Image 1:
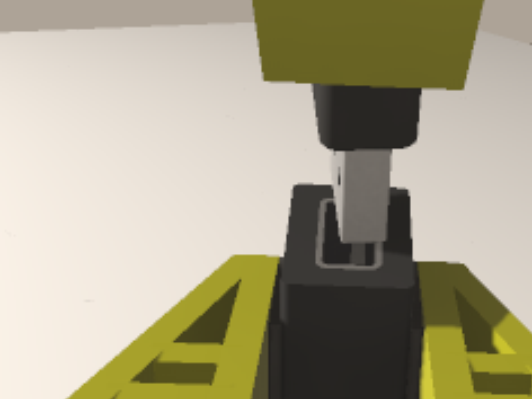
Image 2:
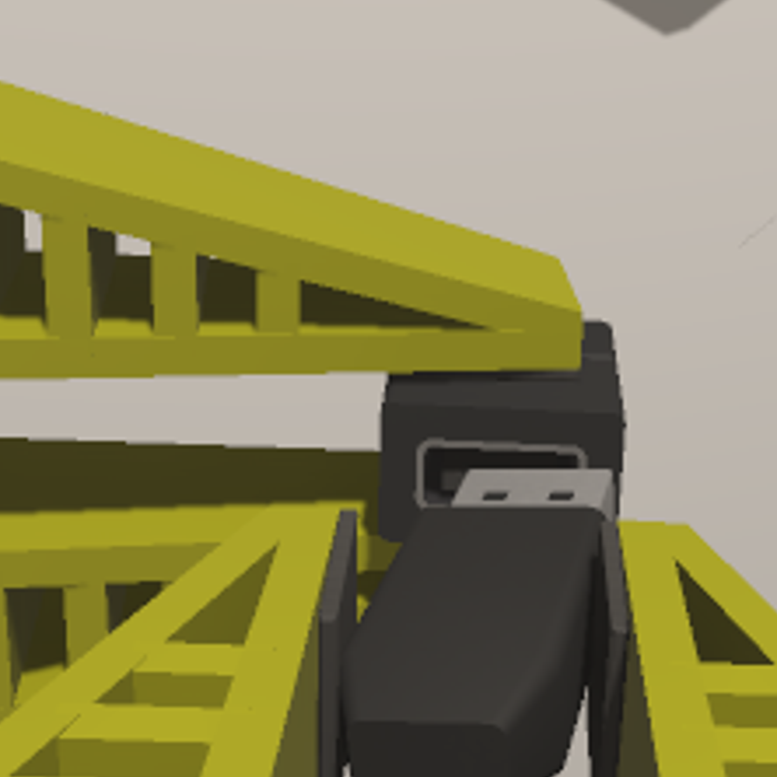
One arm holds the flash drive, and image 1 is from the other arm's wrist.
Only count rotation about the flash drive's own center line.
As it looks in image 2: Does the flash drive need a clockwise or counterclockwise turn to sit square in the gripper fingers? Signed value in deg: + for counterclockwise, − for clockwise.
-7

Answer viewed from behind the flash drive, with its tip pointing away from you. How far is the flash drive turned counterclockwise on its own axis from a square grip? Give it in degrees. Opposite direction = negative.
7

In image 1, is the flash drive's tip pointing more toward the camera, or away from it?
Away

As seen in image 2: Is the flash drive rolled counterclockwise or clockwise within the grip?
Counterclockwise

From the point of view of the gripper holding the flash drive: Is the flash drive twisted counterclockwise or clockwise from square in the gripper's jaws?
Counterclockwise
